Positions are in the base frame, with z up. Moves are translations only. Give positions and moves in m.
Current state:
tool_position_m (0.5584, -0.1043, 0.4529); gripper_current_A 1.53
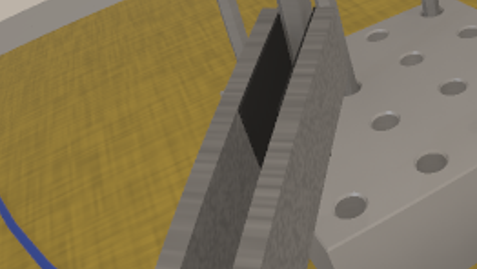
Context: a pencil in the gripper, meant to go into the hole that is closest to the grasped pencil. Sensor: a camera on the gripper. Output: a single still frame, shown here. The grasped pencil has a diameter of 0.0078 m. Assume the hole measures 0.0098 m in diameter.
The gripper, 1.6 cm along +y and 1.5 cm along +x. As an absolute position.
(0.5734, -0.0883, 0.4529)
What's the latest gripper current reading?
1.53 A
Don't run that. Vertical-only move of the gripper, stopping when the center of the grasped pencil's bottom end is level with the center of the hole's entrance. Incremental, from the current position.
(0.0000, 0.0000, -0.0200)
